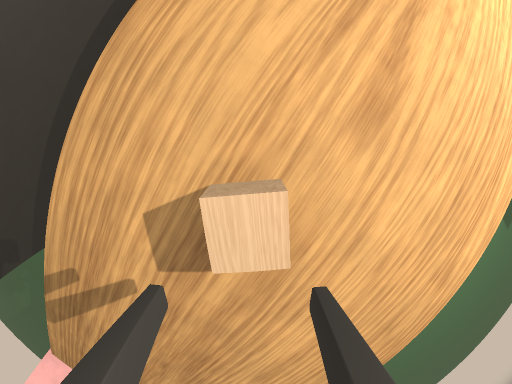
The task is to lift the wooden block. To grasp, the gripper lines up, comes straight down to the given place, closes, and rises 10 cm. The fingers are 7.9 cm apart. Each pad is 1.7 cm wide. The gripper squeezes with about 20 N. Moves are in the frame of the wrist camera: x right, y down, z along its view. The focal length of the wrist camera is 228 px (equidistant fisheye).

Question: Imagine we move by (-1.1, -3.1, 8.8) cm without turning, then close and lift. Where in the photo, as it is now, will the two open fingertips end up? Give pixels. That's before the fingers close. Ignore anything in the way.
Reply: (188, 221) and (276, 221)

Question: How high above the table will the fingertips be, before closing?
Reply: 1.2 cm

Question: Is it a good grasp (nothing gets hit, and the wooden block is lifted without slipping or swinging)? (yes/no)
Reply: no

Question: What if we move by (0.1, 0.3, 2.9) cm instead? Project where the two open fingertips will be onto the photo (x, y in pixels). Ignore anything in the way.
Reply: (182, 282) and (301, 282)

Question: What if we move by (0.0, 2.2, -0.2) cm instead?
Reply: (169, 329) and (308, 332)
